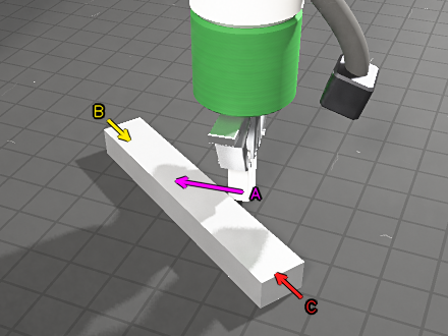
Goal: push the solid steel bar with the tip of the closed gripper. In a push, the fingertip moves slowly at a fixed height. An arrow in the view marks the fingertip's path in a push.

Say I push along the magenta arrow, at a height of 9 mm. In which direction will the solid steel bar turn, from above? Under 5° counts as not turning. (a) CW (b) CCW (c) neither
b
